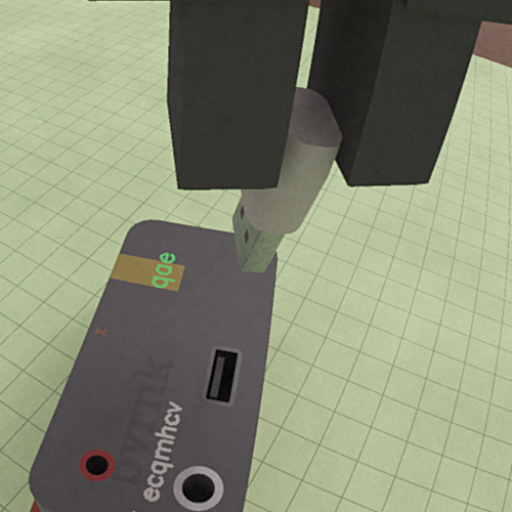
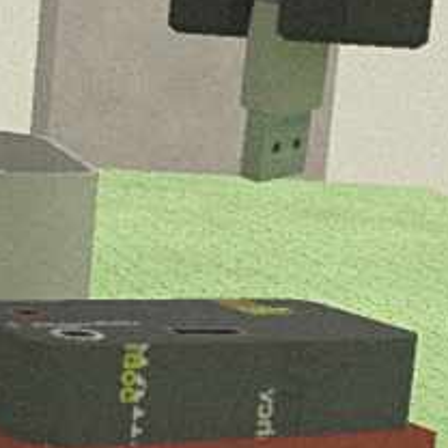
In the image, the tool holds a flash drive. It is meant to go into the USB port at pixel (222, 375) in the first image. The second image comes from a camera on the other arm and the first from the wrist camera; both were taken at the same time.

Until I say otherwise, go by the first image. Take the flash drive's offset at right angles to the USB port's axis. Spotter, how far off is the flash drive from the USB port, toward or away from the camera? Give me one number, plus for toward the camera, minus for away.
-11 mm
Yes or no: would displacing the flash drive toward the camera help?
Yes
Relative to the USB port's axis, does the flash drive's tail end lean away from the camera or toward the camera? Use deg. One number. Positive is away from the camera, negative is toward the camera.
-5
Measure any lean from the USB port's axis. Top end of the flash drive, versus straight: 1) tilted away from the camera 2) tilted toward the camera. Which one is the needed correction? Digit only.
1
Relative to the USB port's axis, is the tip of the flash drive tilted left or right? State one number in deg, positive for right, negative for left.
-10
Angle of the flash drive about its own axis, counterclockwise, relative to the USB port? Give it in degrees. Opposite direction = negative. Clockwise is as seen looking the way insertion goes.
16
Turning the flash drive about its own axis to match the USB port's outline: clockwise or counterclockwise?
clockwise
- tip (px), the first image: (247, 244)
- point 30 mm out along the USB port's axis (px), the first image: (244, 278)
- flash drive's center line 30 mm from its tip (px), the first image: (307, 115)
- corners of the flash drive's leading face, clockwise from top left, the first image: (231, 218), (254, 219), (264, 273), (239, 272)
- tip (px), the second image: (271, 174)
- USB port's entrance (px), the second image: (205, 331)
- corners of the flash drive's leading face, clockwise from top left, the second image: (238, 176), (284, 166), (304, 173), (259, 183)
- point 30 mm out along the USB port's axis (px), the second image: (221, 156)
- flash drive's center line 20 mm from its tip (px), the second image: (286, 60)
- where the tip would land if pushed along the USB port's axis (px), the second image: (256, 330)
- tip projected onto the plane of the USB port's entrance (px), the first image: (228, 333)
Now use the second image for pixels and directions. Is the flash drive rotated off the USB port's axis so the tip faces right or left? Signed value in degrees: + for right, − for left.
-1
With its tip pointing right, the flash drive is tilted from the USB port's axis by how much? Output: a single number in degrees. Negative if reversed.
-1
